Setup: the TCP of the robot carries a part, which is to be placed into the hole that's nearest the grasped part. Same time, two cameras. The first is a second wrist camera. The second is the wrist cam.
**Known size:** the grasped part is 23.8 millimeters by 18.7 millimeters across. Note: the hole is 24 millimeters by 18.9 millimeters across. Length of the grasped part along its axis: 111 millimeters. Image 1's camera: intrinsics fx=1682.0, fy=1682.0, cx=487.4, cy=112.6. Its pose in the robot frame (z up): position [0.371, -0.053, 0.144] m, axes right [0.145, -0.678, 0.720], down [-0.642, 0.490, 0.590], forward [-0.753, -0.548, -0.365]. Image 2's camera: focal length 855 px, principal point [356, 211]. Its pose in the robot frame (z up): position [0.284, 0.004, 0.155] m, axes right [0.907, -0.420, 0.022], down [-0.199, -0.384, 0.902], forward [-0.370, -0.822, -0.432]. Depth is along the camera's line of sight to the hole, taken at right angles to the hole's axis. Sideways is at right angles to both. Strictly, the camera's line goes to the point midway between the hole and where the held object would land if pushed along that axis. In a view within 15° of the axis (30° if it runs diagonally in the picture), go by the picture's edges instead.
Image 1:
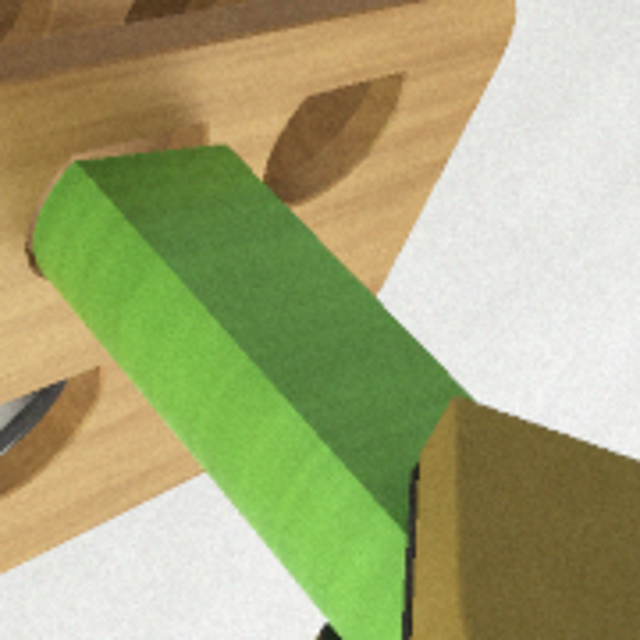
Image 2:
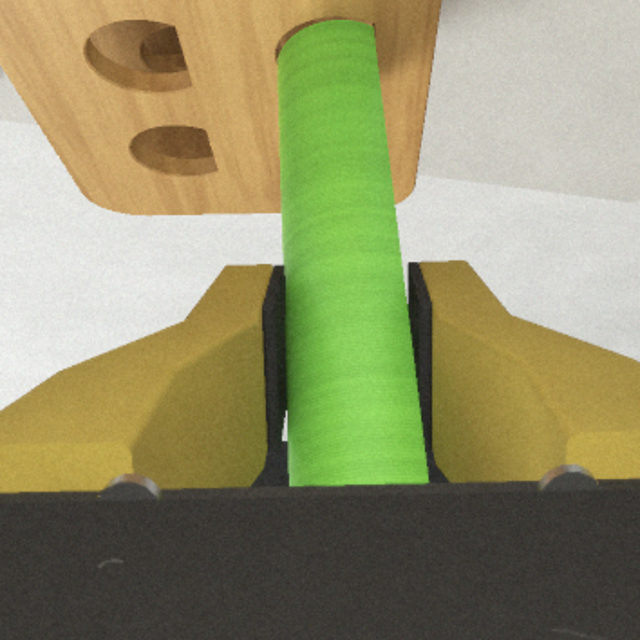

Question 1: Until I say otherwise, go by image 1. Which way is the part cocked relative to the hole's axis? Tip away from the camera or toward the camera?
Away

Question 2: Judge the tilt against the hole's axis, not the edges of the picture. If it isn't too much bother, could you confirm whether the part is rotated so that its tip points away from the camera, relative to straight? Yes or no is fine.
Yes
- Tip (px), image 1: [134, 203]
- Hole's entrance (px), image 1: [121, 191]
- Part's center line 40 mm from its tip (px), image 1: [360, 455]
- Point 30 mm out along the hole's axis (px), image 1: [312, 372]
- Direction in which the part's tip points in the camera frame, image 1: [-0.64, -0.57, 0.51]
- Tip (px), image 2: [338, 65]
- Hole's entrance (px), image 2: [337, 56]
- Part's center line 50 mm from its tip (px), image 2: [357, 288]
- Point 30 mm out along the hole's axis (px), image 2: [339, 192]
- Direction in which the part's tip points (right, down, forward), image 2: [-0.07, -0.82, 0.57]
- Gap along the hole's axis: 2 mm
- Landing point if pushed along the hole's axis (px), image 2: [338, 56]
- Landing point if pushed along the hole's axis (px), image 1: [121, 190]
